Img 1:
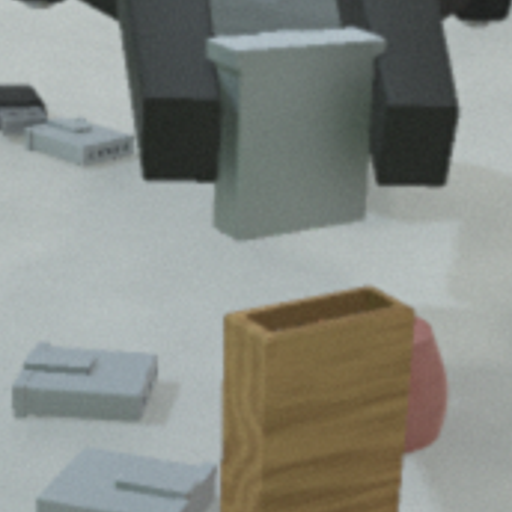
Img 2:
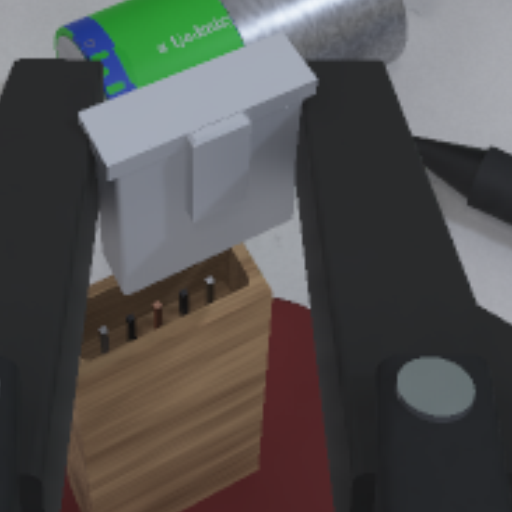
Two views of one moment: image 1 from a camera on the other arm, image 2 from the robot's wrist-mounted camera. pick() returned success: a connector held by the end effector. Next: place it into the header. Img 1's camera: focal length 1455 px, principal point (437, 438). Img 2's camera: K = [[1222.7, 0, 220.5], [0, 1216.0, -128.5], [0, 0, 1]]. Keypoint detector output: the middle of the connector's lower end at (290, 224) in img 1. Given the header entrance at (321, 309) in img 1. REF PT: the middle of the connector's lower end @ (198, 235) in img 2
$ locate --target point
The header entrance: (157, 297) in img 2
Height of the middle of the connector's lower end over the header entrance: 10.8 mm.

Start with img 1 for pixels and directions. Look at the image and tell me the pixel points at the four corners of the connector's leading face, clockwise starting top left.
(211, 228), (340, 208), (367, 221), (237, 243)
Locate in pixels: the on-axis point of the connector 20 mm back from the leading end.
(297, 52)
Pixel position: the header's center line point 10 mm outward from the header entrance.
(325, 230)
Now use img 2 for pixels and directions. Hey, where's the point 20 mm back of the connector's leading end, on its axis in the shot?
(199, 106)
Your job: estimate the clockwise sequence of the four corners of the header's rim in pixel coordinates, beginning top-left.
(59, 311), (224, 236), (252, 283), (83, 363)
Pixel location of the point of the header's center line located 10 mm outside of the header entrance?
(155, 243)
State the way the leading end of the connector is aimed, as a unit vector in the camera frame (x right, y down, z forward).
[-0.01, 0.75, 0.66]
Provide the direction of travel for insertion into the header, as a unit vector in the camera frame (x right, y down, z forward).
[-0.01, 0.75, 0.66]
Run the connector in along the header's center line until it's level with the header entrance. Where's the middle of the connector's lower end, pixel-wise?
(198, 293)
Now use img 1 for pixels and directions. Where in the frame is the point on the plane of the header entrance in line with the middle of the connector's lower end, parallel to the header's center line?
(287, 311)
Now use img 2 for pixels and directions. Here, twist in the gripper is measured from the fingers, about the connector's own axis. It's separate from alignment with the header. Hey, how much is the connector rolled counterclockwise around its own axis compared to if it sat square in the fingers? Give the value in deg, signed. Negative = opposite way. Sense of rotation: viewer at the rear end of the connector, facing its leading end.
27.1
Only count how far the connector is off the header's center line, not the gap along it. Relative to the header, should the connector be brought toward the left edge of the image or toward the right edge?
It should be brought toward the left edge.
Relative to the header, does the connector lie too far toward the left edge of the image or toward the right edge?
It lies too far toward the right edge.
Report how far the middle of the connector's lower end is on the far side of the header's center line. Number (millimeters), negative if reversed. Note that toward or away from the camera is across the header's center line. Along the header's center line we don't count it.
0.3
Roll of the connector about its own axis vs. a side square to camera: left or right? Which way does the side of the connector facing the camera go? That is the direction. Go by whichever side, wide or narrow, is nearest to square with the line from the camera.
right
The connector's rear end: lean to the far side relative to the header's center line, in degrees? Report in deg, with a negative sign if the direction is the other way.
0.0
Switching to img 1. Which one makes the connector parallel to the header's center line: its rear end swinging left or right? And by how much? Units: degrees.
0.0°
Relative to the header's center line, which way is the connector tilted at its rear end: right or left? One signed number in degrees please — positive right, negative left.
0.0
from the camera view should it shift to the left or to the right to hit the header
to the right
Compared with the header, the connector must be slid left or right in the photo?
Right
